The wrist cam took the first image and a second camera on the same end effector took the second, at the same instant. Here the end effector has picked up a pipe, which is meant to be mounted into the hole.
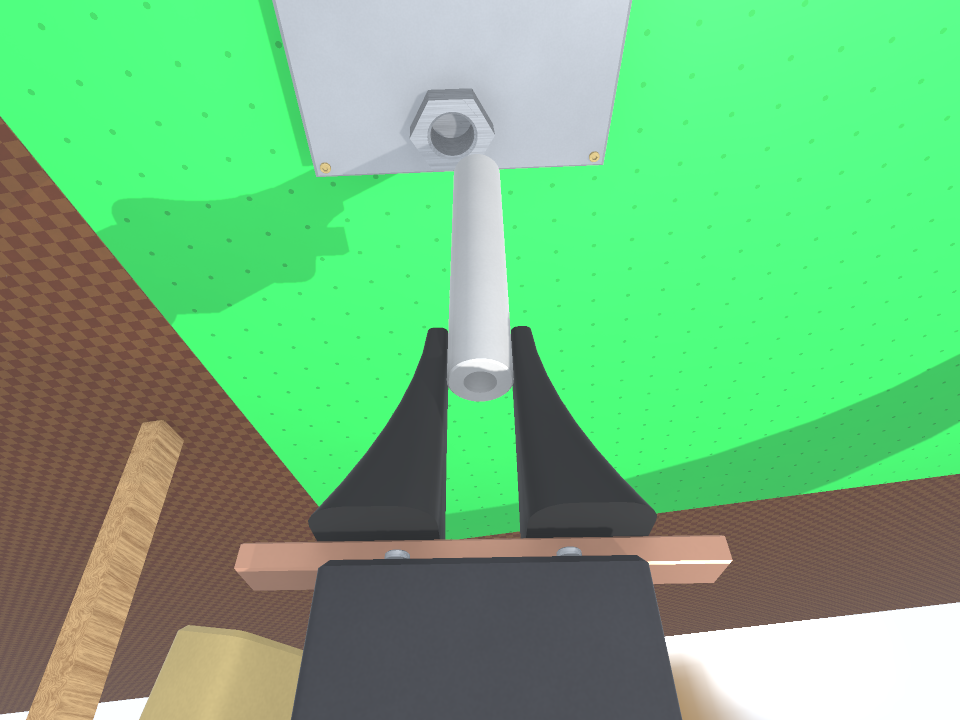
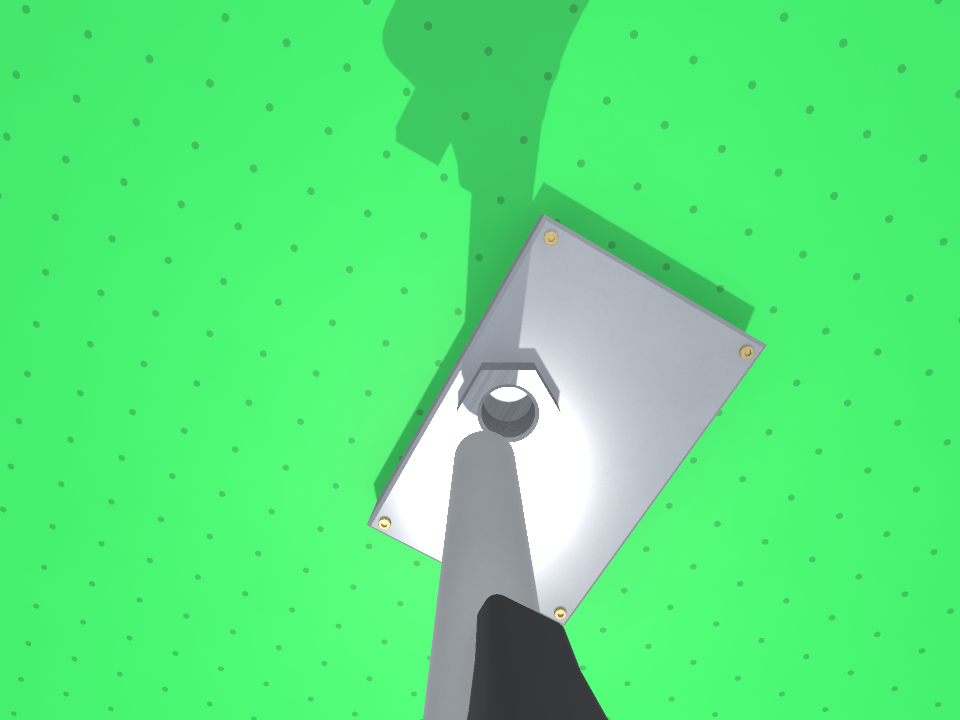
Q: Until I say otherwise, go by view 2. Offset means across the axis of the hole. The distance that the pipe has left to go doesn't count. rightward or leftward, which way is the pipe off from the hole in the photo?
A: leftward
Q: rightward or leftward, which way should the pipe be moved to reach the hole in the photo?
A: rightward
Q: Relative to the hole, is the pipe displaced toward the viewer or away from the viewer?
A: Away from the viewer
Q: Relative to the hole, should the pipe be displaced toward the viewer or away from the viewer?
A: Toward the viewer
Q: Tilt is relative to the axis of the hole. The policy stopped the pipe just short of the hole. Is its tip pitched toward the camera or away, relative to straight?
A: Its tip is pitched away from the camera.
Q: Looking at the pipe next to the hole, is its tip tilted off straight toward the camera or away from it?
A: Its tip is tilted off away from the camera.
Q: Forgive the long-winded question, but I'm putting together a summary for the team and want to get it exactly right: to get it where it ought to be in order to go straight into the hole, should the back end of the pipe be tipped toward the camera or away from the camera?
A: Away
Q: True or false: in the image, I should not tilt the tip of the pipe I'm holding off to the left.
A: True
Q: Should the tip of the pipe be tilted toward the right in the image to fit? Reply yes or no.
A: yes
